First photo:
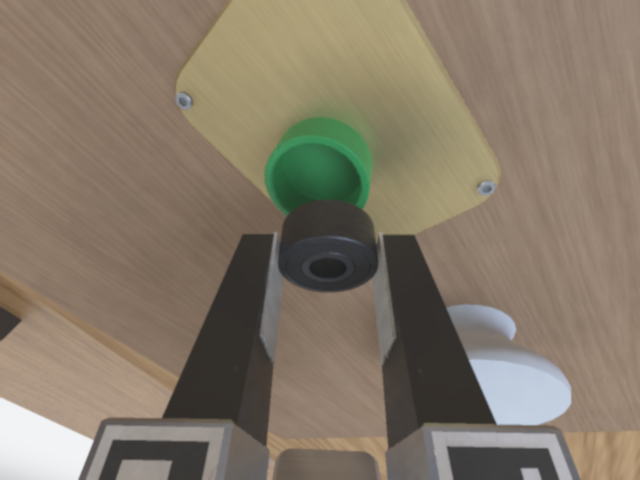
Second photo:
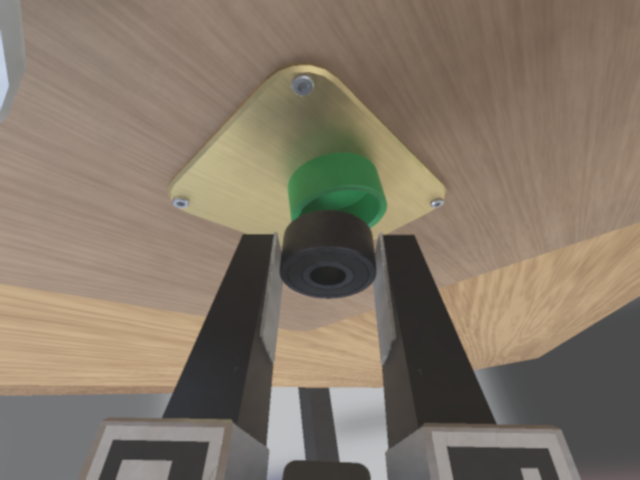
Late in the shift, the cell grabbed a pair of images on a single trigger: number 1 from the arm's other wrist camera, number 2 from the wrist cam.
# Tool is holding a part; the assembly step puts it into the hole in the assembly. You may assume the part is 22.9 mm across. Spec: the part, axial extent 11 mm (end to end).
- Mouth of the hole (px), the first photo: [315, 187]
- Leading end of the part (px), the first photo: [328, 232]
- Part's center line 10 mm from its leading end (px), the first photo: [327, 266]
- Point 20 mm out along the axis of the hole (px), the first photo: [297, 237]
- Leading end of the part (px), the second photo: [328, 240]
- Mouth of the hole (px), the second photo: [339, 217]
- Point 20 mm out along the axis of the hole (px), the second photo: [353, 281]
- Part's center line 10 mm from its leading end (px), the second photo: [327, 274]
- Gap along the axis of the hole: 10.5 mm
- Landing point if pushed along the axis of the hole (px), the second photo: [321, 207]
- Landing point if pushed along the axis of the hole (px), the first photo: [334, 207]

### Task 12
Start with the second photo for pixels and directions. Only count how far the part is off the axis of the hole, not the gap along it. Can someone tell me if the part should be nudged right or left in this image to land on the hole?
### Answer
It should be nudged right.

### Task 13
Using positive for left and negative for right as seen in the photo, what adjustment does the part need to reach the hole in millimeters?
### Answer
-4.3 mm

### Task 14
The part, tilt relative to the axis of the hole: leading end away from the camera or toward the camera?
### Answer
Away

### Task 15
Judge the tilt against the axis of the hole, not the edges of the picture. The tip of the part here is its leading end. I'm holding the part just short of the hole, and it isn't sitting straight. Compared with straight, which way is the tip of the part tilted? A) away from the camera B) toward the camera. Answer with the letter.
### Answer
A

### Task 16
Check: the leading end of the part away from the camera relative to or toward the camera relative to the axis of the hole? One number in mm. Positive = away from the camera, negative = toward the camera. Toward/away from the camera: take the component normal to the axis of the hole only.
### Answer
-6.6

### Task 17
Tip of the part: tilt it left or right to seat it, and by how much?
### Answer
Left by 8°

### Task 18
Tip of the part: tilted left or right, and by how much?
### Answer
Right by 8°

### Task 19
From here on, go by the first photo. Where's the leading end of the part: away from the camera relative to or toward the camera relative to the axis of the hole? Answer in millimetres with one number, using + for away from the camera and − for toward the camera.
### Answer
4.6

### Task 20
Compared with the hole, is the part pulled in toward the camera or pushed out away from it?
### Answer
Pushed out
